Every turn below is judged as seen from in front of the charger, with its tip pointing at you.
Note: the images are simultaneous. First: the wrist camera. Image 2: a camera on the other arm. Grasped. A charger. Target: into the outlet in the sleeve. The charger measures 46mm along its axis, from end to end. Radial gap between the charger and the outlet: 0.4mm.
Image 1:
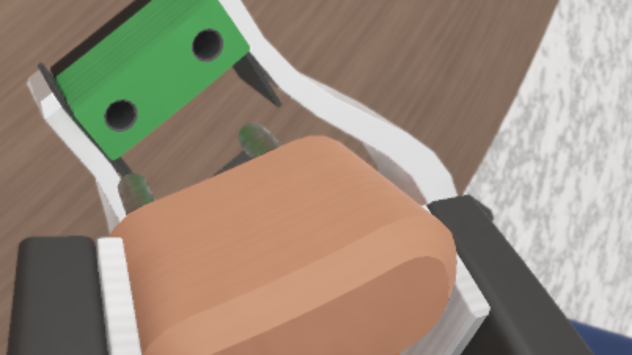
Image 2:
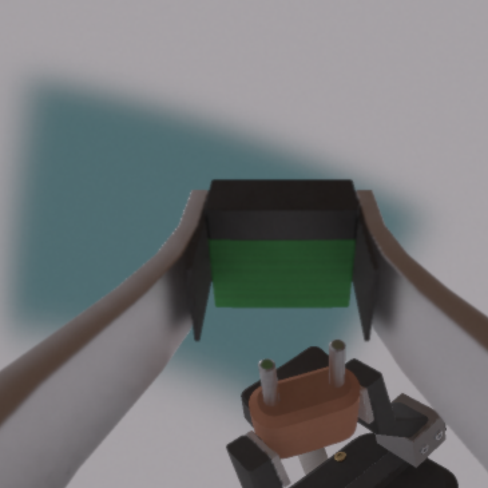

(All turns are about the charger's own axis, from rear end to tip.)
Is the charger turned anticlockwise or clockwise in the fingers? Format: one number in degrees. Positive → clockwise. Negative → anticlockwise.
22
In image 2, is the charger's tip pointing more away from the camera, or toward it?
Toward
